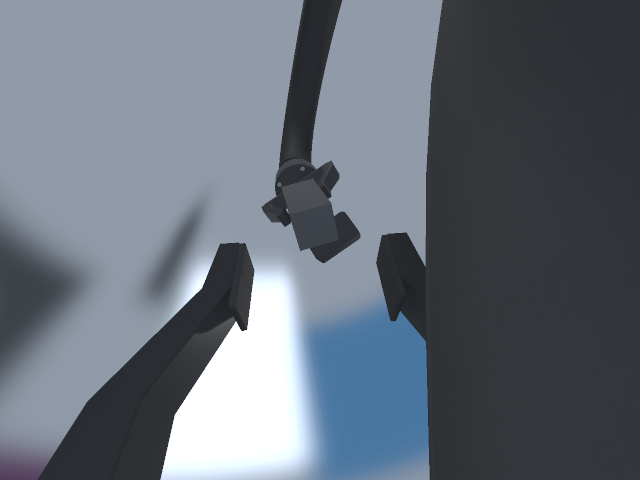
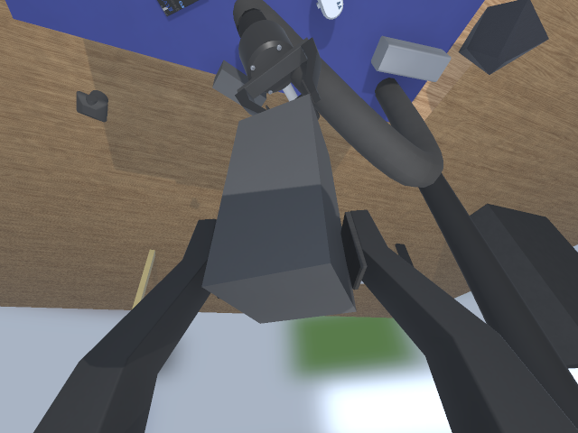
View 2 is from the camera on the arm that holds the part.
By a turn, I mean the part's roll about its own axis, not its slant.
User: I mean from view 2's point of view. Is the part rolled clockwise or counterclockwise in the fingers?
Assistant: Counterclockwise
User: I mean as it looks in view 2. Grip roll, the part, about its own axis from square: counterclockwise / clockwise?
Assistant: Counterclockwise
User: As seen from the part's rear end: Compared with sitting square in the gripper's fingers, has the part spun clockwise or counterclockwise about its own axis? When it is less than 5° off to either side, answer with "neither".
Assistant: Counterclockwise
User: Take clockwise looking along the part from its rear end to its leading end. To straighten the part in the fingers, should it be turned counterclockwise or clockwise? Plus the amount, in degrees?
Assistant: 20° clockwise
